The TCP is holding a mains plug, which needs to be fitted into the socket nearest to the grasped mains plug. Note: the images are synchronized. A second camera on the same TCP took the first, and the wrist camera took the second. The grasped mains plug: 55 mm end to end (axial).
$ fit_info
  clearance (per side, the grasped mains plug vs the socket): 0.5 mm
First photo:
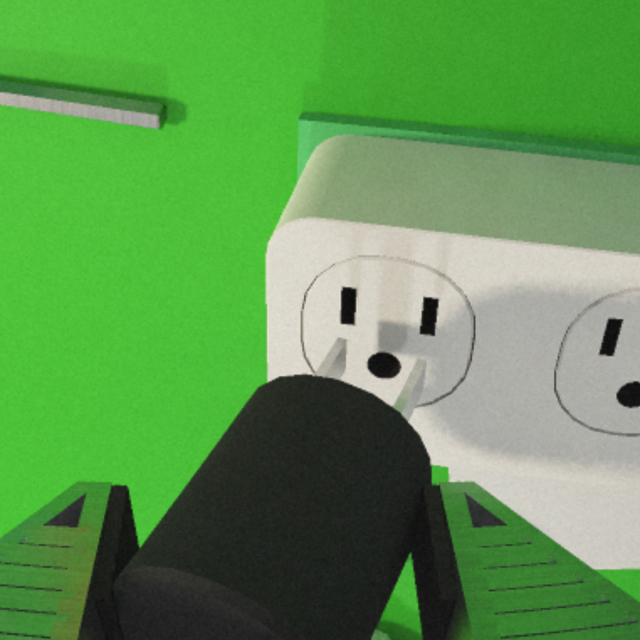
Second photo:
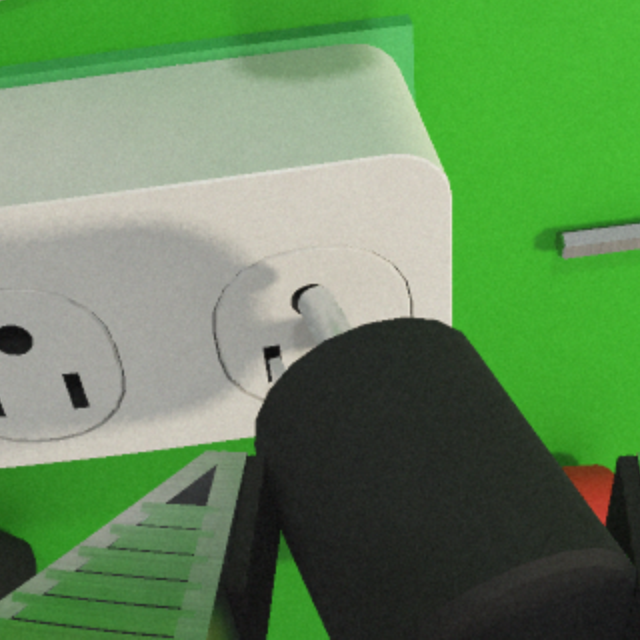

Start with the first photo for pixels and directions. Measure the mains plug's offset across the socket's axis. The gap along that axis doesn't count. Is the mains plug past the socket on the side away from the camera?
Yes
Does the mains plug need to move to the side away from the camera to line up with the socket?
No
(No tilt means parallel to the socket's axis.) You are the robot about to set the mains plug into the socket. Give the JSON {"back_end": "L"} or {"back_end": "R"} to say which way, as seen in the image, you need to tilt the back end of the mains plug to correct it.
{"back_end": "R"}
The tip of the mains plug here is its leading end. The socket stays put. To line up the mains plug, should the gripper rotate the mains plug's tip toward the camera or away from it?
Rotate the tip 2.1° away from the camera.
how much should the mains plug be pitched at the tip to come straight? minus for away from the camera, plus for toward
-2.1°
